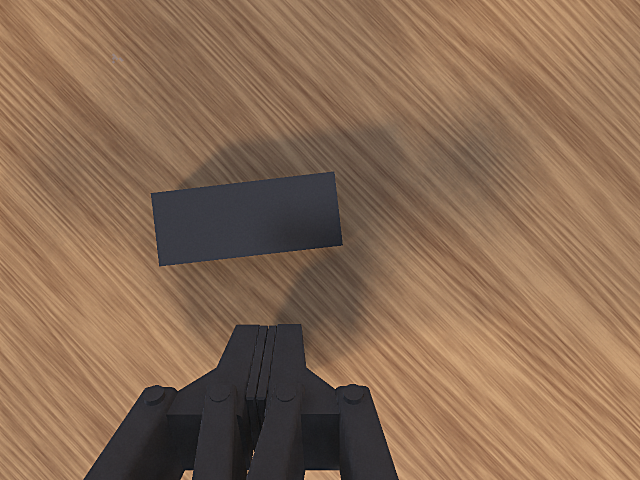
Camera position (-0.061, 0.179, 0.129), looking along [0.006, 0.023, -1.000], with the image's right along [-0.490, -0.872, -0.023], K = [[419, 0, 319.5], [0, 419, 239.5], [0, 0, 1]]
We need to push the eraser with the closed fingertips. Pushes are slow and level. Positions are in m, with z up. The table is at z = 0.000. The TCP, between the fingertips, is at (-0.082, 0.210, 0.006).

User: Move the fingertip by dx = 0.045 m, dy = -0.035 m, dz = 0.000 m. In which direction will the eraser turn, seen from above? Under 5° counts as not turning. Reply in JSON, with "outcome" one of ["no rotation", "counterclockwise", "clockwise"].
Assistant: {"outcome": "counterclockwise"}

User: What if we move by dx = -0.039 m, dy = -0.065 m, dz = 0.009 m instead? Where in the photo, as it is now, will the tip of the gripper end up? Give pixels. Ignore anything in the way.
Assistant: (546, 371)
